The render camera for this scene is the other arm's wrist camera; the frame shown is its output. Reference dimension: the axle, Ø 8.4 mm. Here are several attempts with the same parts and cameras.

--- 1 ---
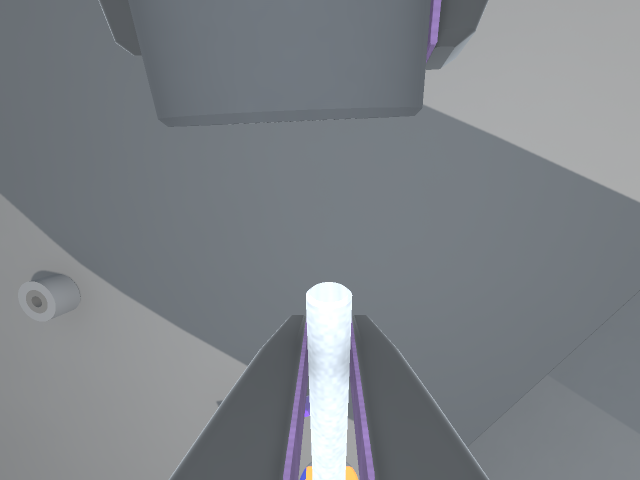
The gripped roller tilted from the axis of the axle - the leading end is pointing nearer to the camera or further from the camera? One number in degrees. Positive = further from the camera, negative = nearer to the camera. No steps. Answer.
0
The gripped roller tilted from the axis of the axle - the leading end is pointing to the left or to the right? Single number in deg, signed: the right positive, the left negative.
2
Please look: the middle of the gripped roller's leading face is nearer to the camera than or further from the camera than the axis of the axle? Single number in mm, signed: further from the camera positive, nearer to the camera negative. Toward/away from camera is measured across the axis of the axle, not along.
-2.6
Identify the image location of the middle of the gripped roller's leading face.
(295, 121)
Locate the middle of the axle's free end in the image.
(329, 291)
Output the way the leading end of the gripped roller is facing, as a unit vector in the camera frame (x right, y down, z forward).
[0.04, 0.91, 0.40]

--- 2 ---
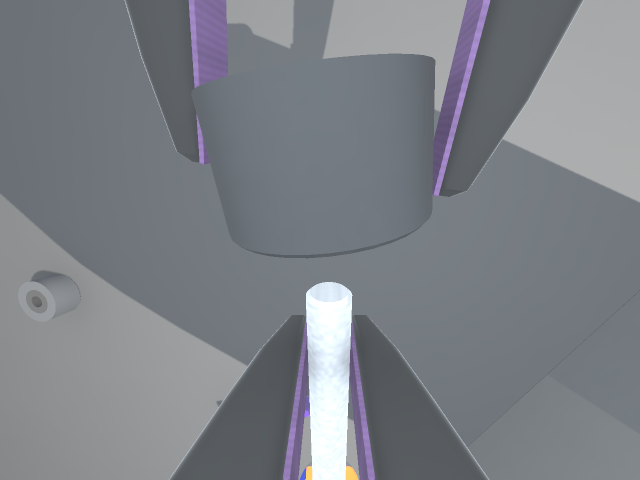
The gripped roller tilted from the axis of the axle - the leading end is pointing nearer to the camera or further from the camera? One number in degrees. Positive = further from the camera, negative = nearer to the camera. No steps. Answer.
0
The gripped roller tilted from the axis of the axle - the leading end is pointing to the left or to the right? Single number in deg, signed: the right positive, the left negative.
7
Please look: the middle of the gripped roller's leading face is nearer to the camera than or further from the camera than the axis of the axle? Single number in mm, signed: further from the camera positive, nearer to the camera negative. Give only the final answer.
1.6
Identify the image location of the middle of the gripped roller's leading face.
(329, 218)
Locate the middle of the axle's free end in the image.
(329, 291)
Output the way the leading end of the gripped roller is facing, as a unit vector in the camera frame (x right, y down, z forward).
[0.12, 0.91, 0.40]

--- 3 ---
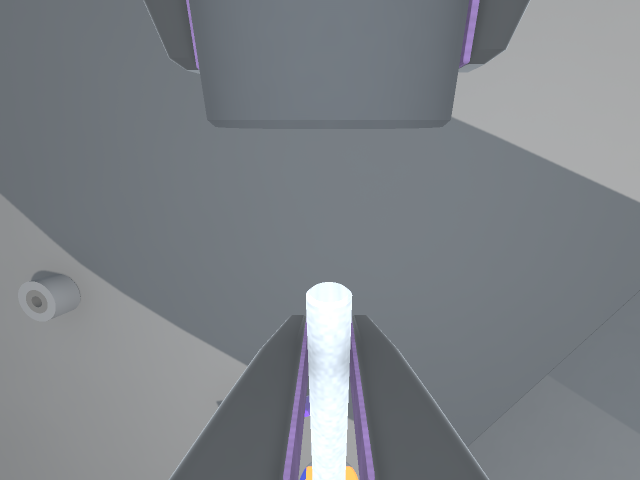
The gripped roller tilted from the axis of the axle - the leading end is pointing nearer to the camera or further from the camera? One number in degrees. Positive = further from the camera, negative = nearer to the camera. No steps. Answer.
0
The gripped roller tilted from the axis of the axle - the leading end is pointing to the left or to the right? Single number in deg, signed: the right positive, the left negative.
0
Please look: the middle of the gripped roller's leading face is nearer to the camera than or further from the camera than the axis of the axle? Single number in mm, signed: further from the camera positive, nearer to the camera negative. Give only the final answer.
0.0
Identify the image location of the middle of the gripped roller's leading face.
(329, 125)
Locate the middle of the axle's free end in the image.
(329, 291)
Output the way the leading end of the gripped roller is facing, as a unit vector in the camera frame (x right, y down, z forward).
[0.00, 0.91, 0.41]

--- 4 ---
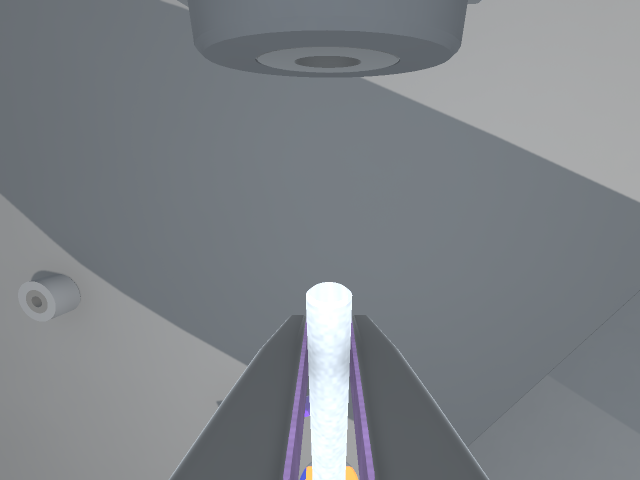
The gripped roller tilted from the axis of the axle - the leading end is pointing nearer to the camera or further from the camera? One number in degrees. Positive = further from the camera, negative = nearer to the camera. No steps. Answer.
0
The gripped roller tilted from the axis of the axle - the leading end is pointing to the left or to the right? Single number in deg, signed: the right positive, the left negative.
0
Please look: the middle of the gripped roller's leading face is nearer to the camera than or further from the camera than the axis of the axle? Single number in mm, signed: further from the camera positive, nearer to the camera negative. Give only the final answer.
0.0
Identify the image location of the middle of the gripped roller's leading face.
(327, 62)
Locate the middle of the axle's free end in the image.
(329, 291)
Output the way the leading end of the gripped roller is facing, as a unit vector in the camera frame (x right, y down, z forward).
[0.00, 0.91, 0.40]

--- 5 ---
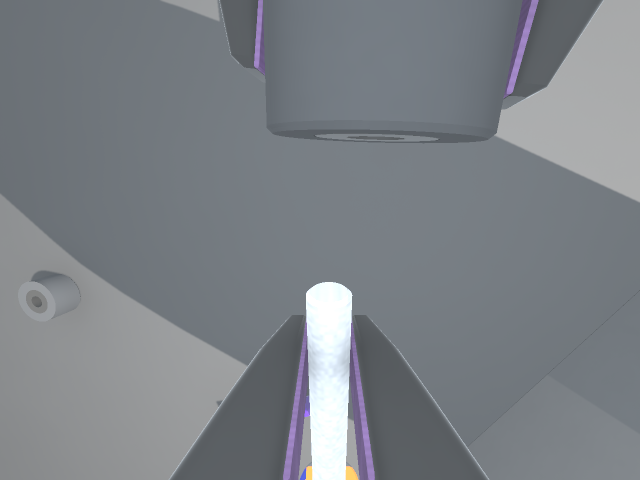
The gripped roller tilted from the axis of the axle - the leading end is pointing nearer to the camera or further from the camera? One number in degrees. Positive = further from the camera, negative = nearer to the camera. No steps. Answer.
-6
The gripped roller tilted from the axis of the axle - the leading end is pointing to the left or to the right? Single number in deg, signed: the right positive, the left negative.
-1
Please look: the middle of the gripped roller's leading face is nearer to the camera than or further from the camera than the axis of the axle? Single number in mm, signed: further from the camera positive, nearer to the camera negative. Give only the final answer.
2.6
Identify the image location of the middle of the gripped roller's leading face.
(375, 138)
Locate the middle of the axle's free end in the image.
(329, 291)
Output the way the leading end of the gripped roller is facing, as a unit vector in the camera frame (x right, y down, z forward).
[-0.03, 0.95, 0.31]
